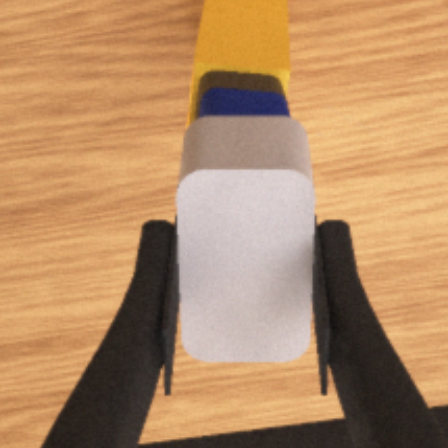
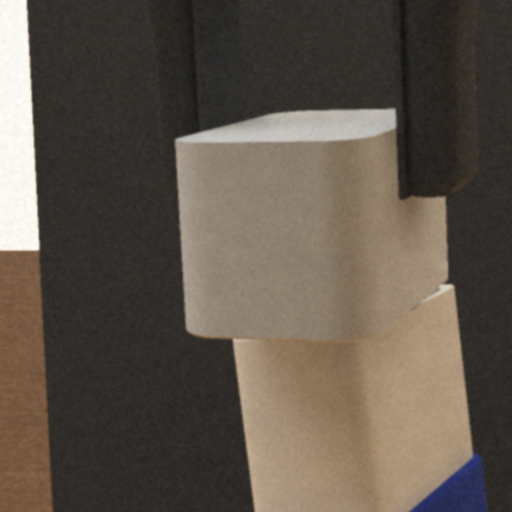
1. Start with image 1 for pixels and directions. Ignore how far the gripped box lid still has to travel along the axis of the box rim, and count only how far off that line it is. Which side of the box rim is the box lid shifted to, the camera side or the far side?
The camera side, 15 mm.
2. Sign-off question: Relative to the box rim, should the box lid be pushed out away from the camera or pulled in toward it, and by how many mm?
Out away from the camera, 15 mm
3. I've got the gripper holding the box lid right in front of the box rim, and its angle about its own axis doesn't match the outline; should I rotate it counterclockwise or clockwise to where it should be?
Rotate it 7° clockwise.
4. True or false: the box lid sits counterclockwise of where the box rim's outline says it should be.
True.
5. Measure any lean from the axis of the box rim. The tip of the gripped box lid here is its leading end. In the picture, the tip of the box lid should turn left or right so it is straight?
left
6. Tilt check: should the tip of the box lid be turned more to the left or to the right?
left
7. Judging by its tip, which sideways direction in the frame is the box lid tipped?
Right
